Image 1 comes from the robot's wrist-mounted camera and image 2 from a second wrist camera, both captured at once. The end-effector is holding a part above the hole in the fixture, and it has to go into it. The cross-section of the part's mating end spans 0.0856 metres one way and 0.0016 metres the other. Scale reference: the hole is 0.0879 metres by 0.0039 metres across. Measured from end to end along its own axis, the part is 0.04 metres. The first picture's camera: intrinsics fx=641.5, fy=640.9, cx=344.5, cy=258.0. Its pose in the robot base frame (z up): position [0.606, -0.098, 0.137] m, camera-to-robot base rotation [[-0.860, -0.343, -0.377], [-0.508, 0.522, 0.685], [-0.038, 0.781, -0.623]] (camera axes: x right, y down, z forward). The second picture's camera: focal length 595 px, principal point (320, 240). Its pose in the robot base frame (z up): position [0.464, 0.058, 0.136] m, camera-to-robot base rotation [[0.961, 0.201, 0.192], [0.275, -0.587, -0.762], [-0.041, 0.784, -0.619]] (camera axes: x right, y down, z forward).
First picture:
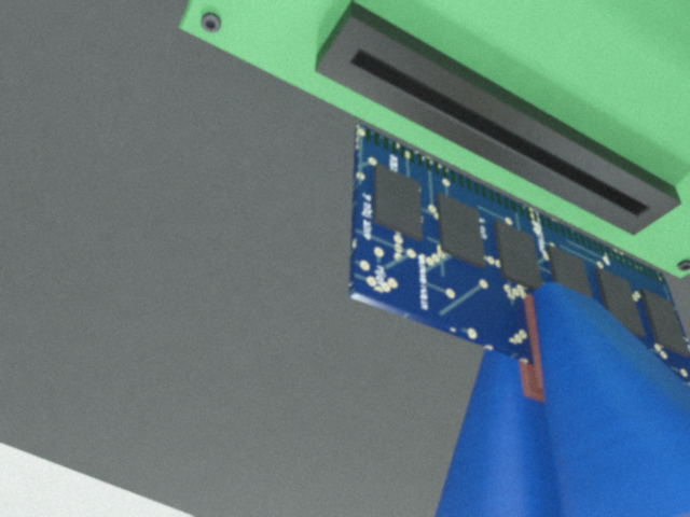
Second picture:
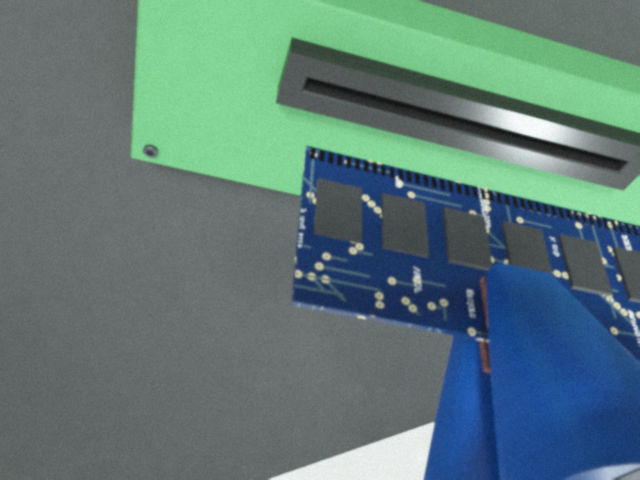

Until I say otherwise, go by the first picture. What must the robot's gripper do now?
It's lined up and straight, so push it straight in.
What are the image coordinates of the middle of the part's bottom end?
(526, 209)
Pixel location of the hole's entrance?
(514, 143)
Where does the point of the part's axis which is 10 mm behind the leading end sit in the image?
(533, 244)
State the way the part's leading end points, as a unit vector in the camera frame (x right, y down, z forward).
[0.03, -0.78, 0.63]
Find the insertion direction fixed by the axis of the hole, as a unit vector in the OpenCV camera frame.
[0.04, -0.78, 0.62]
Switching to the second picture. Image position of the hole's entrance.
(473, 128)
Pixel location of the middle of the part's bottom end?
(484, 190)
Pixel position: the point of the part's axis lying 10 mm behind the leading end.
(490, 223)
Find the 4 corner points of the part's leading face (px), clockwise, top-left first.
(315, 146), (639, 224), (634, 228), (313, 151)
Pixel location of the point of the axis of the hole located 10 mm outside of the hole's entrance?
(478, 156)
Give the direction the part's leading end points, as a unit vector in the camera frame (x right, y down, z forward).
[0.04, -0.79, 0.61]
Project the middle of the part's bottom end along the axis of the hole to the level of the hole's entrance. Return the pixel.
(474, 128)
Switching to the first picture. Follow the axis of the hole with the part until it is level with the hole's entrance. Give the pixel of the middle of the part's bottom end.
(514, 143)
